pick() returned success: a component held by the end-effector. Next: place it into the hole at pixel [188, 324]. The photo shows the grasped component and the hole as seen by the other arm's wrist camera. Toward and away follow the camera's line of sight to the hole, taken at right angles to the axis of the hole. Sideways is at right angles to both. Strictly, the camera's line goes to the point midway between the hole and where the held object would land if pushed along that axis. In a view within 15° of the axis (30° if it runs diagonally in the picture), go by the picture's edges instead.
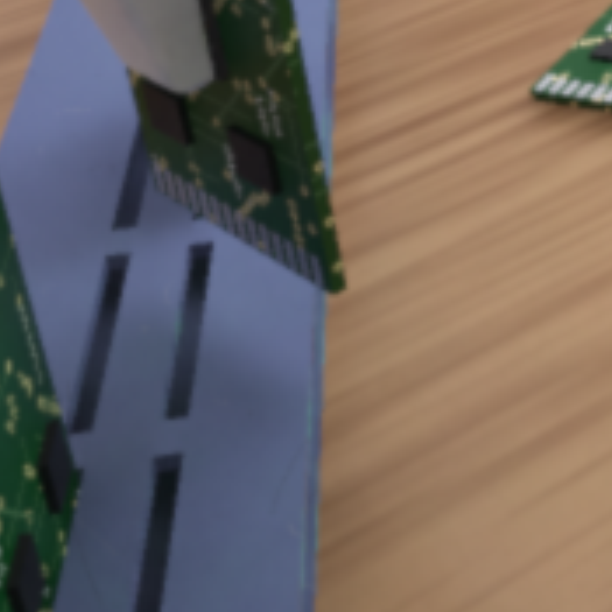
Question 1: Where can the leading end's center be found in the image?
(247, 238)

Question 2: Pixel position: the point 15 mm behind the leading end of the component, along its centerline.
(219, 109)

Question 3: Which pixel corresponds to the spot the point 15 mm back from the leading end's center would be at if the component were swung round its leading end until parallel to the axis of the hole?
(221, 106)

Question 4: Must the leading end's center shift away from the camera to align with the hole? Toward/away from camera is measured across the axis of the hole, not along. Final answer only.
yes

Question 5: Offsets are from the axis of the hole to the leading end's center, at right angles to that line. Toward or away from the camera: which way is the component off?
Toward the camera

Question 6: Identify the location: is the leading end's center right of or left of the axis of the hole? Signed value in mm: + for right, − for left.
7.2

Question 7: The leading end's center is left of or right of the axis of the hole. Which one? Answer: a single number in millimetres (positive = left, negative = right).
-7.2

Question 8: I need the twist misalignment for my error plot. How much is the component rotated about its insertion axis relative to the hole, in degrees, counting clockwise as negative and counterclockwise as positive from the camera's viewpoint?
39°

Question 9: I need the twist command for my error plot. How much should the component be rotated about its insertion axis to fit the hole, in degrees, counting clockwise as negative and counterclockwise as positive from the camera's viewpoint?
-39°

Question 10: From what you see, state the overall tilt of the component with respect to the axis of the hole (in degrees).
2°
